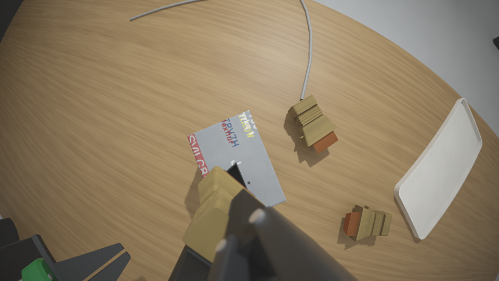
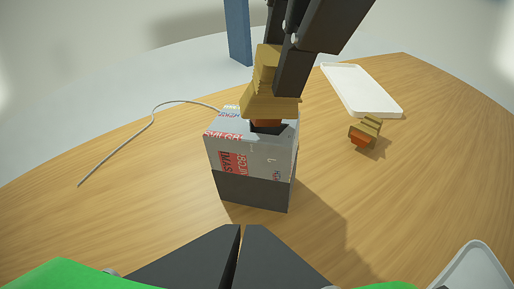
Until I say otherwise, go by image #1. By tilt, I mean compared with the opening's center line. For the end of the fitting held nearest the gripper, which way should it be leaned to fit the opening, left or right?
right
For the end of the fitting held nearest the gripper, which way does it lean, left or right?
left
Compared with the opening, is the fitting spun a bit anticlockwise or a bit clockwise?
anticlockwise
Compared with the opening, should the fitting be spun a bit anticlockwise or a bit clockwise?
clockwise
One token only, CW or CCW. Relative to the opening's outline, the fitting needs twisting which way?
CW
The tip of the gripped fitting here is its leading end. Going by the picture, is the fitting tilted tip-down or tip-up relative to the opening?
tip-up
